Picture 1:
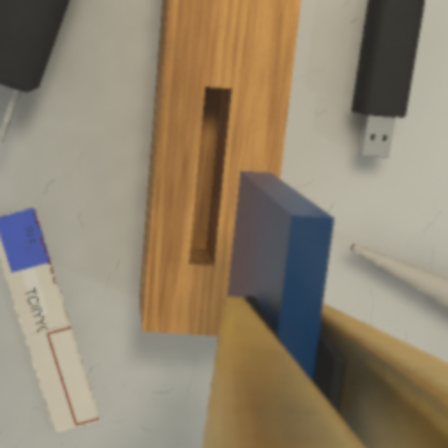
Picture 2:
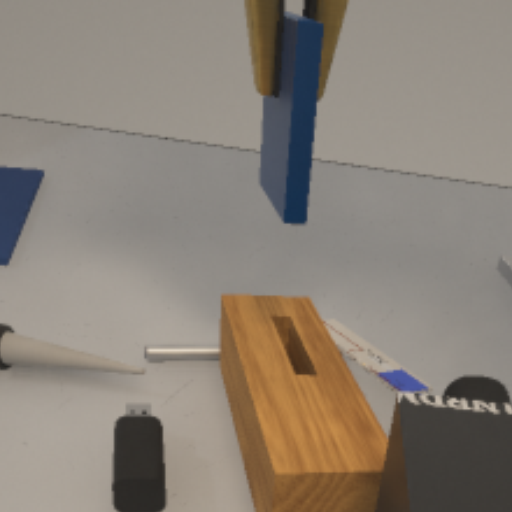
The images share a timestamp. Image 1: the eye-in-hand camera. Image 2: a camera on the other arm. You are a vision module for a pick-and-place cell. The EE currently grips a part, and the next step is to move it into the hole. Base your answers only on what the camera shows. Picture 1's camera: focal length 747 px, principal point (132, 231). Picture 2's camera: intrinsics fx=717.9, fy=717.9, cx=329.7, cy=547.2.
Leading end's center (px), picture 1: (243, 278)
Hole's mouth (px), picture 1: (209, 178)
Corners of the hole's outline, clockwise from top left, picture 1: (205, 86), (232, 88), (214, 265), (188, 264)
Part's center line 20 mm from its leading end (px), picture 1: (261, 307)
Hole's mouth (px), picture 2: (292, 343)
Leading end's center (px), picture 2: (280, 202)
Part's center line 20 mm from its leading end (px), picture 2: (285, 130)
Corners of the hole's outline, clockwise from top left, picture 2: (270, 315), (290, 316), (318, 375), (295, 375)
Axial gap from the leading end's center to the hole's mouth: 39.3 mm
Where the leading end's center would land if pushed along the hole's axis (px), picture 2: (272, 324)
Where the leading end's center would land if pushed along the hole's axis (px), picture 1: (219, 237)

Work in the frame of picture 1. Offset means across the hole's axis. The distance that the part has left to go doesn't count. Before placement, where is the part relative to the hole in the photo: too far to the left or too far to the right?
It's too far to the right.

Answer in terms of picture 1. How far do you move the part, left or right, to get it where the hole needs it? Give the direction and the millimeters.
2.9 mm left

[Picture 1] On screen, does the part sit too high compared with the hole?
No

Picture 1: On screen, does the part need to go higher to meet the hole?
Yes
